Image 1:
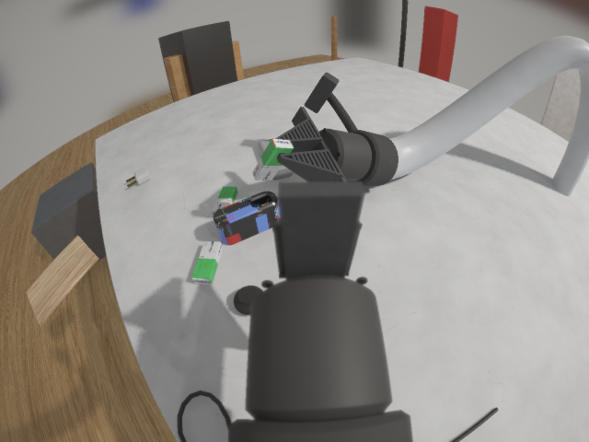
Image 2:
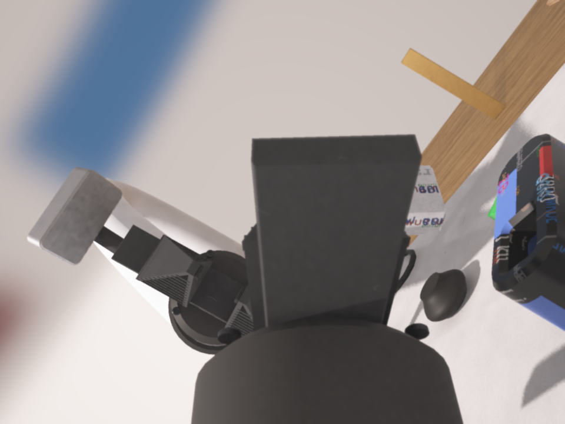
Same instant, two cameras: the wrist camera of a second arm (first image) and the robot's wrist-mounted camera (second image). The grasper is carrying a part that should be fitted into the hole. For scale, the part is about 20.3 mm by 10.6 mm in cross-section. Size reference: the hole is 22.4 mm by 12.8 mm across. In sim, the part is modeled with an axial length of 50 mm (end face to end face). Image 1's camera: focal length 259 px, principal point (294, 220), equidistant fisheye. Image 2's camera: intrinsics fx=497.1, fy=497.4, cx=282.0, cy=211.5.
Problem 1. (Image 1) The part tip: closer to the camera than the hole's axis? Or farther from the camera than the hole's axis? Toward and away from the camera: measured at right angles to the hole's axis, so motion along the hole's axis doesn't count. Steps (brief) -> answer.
Image 1: tip at (261, 176), hole at (261, 199)
Image 2: tip at (436, 199), hole at (517, 237)
Let g be the gap along the axis, d the offset away from image 1's camera, and s the offset to the right in image 1
s ≈ 5.2 mm
In image 1 it looks 23.7 mm out along the axis: 0.77 g + 0.64 d - 0.01 s = 23.7
In image 2 it looks 25.2 mm out along the axis: 0.92 g - 0.3 d - 0.25 s = 25.2
Solving: g = 29.4 mm, d = 1.8 mm
Answer: Farther
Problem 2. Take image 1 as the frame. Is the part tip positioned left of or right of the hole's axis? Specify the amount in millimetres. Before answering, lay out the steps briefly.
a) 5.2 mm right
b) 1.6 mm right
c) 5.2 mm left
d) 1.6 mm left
Tip at (261, 176), hole at (261, 199)
Gap along the axis ≈ 29.4 mm
Pushed straight in, it lands at (265, 198)
Its miss has a component of 4.7 px right
Scale that way ≈ 0.9 px/mm
Offset = 4.7 / 0.9 = 5.2 mm
Answer: a
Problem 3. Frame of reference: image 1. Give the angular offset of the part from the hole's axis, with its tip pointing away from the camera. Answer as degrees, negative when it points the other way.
17
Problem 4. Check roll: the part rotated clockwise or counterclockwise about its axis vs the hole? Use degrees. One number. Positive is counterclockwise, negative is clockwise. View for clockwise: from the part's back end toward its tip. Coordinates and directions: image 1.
-3
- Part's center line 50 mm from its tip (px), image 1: (282, 143)
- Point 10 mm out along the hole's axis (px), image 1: (259, 192)
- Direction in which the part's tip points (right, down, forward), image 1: [-0.47, 0.50, 0.73]
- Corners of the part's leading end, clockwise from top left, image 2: (432, 167), (446, 211), (440, 231), (427, 188)
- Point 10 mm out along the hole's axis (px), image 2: (490, 220)
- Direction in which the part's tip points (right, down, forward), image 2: [1.00, -0.02, -0.01]
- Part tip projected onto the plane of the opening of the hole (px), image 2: (517, 248)
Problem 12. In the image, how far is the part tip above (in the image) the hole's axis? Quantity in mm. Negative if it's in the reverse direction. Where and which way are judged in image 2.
-2.9
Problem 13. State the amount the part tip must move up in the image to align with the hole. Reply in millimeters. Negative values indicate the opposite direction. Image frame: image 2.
2.9
